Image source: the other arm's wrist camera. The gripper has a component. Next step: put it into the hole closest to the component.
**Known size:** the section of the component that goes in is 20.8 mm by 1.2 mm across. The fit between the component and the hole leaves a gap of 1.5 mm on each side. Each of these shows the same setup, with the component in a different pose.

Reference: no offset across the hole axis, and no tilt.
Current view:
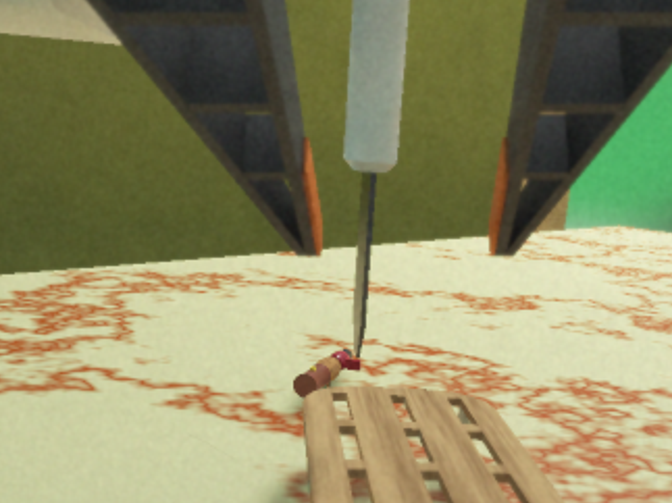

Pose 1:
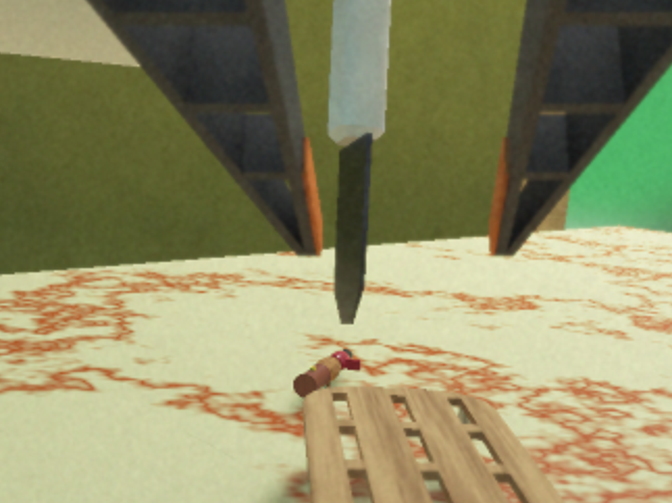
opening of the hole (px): (350, 442)
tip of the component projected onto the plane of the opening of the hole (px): (339, 439)

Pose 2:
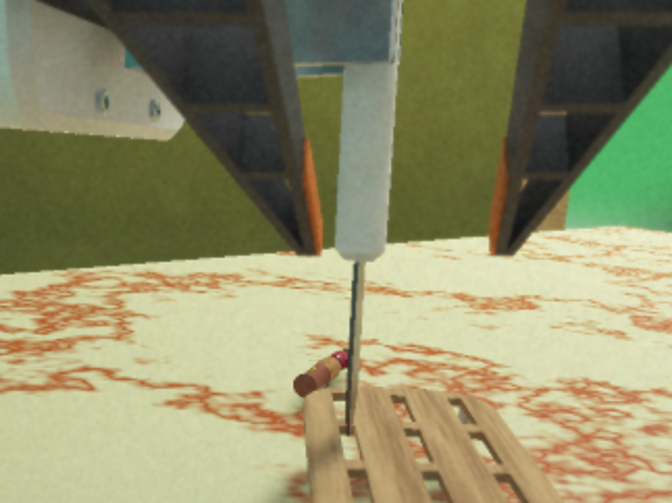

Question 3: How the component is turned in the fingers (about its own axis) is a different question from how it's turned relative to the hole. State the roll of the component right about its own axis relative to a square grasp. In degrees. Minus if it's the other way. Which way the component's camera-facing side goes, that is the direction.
0.2
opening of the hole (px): (350, 442)
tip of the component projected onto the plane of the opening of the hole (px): (349, 440)
